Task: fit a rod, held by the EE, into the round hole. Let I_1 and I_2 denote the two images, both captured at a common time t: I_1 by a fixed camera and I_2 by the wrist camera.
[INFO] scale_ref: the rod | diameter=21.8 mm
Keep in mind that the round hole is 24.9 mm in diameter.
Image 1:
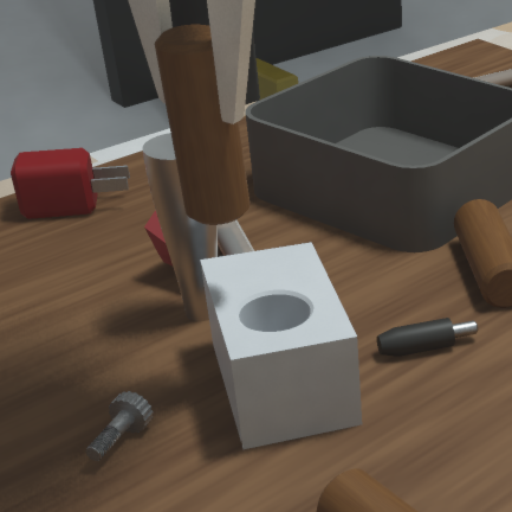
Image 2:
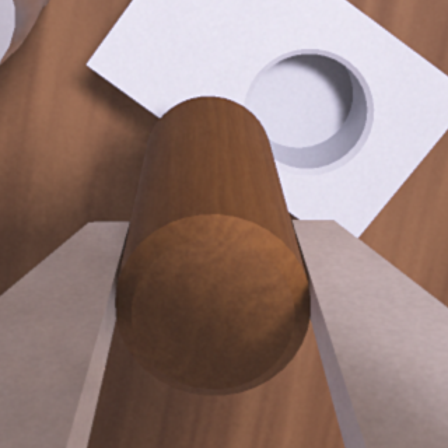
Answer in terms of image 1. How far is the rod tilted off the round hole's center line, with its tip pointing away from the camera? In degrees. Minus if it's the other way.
2

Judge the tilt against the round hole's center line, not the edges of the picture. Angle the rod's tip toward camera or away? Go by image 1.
toward

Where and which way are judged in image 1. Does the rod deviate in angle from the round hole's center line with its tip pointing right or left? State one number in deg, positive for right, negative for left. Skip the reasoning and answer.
1

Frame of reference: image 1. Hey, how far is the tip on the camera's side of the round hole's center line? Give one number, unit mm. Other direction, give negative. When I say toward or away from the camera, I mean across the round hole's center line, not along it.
-15.0

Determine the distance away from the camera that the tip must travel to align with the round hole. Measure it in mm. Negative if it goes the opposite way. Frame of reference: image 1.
-15.0
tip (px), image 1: x=218, y=211
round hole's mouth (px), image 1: x=274, y=310
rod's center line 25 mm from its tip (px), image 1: x=207, y=144
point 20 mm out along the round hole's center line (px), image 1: x=269, y=260
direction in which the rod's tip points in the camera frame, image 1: [0.01, 0.80, 0.60]
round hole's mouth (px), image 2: x=308, y=113
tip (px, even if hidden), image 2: x=208, y=153
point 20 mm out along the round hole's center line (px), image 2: x=320, y=135
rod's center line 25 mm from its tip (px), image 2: x=209, y=201
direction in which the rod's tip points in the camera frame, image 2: [0.05, -0.21, 0.98]
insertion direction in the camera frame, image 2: [0.05, -0.17, 0.98]
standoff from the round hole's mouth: 32.3 mm
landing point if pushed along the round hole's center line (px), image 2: x=208, y=115
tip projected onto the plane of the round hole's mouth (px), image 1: x=229, y=292
